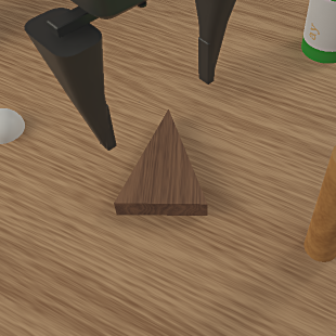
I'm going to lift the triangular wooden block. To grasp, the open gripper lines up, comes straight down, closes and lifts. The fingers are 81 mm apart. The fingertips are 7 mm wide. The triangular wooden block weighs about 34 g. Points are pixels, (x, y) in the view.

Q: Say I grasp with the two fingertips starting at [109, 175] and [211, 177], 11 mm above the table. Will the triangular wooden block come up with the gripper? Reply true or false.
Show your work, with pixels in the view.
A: Way in: clear.
The fingers overlap it by 5 mm from their tips.
Width at the pads: 51 mm
Once gripped, the pads press on it about 20° from head-on.
Weight: about 34 g
Center of mass: [164, 174], 4 mm horizontally from the middle of where it's gripped
The pads can hold that.
Answer: true
